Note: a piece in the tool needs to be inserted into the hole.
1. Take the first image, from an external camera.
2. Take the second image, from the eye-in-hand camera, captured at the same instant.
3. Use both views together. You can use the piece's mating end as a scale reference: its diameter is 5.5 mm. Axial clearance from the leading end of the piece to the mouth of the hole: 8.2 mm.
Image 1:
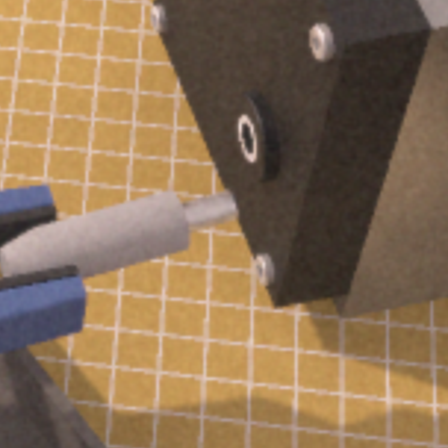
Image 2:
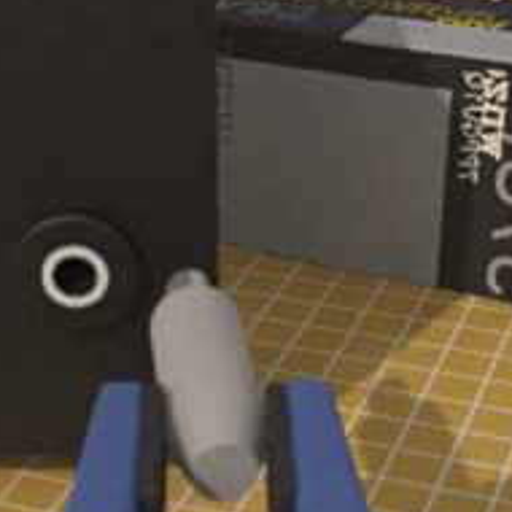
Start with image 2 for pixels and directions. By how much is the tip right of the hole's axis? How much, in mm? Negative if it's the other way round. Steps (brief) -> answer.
Tip at (188, 286), hole at (75, 276)
Gap along the axis ≈ 8.2 mm
Pushed straight in, it lands at (188, 259)
Its miss has a component of 111.6 px right
Scale that way ≈ 7.59 px/mm
Offset = 111.6 / 7.59 = 14.7 mm
=> 14.7

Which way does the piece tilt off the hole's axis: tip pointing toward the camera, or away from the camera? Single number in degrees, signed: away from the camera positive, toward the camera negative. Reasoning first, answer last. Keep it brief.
Tip at (188, 286)
30 mm back along its center line: (211, 407)
If it were straight, that would be at (185, 408)
The difference has a component of 3.2 px toward the camera
At about 7.82 px/mm, that's 3.2 / 7.82 = 0.4 mm
Its rear end leans asin(0.4 / 30) = 1° that way, so its tip points away from the camera
=> 1

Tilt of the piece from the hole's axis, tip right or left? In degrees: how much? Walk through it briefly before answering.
Tip at (188, 286)
30 mm back along its center line: (211, 407)
If it were straight, that would be at (185, 408)
The difference has a component of 25.6 px right
At about 9.08 px/mm, that's 25.6 / 9.08 = 2.8 mm
Its rear end leans asin(2.8 / 30) = 5° that way, so its tip points left
=> left, 5°

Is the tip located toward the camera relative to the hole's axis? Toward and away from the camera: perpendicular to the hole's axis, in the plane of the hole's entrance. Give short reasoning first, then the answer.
Image 2: tip at (188, 286), hole at (75, 276)
Image 1: tip at (234, 204), hole at (247, 138)
Let g be the gap along the axis, d the offset away from image 2's camera, and s the offset to the right in image 2
s ≈ 14.7 mm
In image 2 it looks -1.2 mm out along the axis: 0.44 g + 0.89 d - 0.07 s = -1.2
In image 1 it looks 4.6 mm out along the axis: 0.95 g + 0.27 d - 0.14 s = 4.6
Solving: g = 8.2 mm, d = -4.3 mm
=> yes
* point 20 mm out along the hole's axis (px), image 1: (143, 158)
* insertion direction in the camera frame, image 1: [0.98, -0.18, 0.11]
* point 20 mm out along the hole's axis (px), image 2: (63, 349)
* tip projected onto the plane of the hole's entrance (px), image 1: (278, 195)

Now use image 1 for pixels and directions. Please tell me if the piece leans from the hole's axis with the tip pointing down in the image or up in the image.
up
